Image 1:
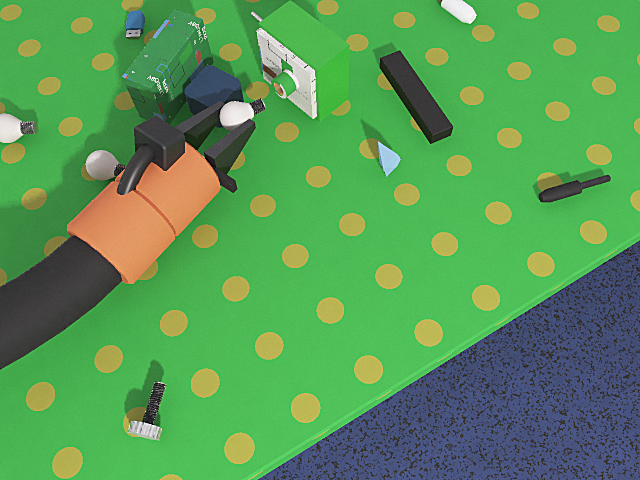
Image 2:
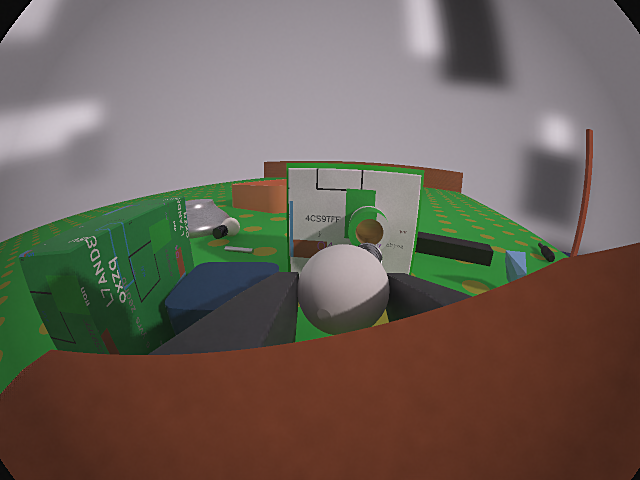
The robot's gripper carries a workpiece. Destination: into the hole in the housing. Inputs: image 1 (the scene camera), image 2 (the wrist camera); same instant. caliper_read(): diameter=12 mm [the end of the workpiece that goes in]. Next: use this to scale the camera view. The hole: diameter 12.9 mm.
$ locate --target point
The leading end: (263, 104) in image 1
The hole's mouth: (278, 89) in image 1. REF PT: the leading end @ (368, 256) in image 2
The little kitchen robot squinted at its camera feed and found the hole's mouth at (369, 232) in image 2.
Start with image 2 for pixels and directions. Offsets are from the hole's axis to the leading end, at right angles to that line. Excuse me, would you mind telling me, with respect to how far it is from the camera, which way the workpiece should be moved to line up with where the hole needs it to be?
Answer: Nearer the camera
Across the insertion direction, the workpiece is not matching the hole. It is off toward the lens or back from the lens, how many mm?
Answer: Back from the lens, 4 mm.
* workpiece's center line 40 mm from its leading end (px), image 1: (222, 122)
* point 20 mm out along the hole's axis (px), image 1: (261, 102)
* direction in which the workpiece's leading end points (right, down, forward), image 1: [0.89, -0.44, 0.15]
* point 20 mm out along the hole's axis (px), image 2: (371, 246)
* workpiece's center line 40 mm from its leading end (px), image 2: (325, 313)
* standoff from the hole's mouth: 18 mm
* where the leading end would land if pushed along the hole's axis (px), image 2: (367, 242)
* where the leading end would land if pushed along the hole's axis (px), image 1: (278, 92)
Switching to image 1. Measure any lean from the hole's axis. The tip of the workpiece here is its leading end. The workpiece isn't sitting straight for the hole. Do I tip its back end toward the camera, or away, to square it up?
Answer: Toward
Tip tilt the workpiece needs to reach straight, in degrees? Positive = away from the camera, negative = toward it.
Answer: +11.3°
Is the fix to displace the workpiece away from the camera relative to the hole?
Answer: No
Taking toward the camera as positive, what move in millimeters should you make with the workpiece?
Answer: 4 mm
